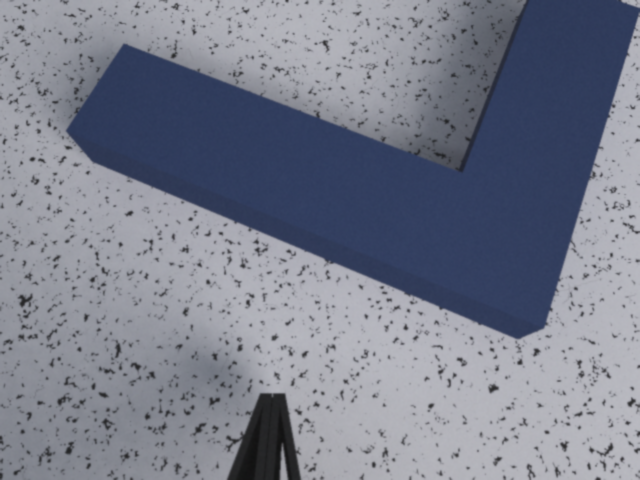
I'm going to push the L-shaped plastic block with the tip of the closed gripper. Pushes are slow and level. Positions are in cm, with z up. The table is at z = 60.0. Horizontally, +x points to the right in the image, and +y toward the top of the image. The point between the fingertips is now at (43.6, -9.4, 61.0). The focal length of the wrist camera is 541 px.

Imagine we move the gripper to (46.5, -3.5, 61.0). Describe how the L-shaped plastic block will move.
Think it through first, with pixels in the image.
The push goes from (274, 411) to (390, 174).
In the image, it goes mostly up.
The center of mass is at (398, 156).
The push's line passes through the center of mass.
Pushing up, through the center of mass, slides it with almost no turn.
Answer: It slides along with almost no turn.
